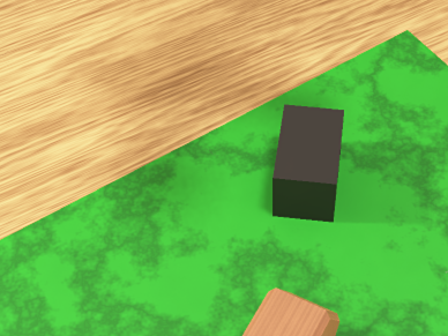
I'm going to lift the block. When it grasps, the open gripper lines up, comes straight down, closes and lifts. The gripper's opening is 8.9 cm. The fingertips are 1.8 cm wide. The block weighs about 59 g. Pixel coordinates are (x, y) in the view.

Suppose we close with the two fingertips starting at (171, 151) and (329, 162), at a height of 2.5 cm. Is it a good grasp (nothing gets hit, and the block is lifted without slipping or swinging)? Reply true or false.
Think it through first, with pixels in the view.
Way in: a finger hits the block at (331, 139).
Answer: false
